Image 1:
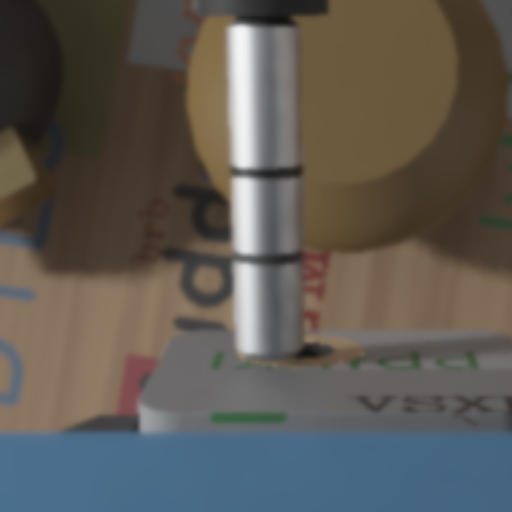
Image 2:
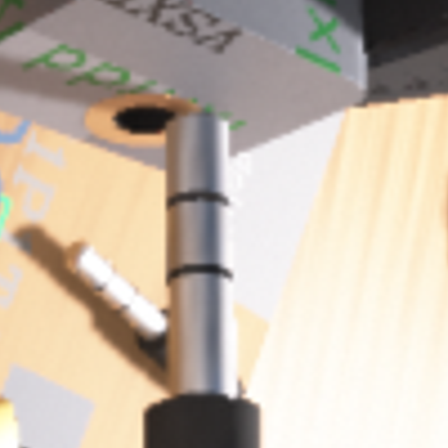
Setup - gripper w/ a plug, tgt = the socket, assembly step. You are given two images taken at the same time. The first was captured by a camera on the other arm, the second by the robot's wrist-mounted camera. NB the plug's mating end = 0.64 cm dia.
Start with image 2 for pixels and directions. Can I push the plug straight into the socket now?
Not yet. Shift the plug 5.1 mm left and 1.4 mm to the far side. Then slide it straight in.
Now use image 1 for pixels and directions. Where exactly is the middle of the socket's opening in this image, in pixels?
(300, 350)
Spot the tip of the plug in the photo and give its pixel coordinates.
(270, 355)
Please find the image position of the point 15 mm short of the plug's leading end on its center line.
(267, 192)
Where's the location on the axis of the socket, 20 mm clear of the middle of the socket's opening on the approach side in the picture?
(298, 138)
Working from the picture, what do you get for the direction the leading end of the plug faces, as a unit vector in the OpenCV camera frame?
[0.00, 0.95, 0.31]
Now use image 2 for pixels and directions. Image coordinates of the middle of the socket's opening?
(145, 120)
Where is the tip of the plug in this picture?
(196, 119)
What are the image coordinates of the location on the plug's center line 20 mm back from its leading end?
(200, 309)
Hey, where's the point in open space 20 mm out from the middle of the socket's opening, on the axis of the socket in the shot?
(147, 308)
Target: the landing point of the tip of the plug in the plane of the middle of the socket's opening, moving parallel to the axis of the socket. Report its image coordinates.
(196, 113)
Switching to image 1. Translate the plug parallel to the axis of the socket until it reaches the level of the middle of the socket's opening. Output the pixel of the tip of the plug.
(270, 362)
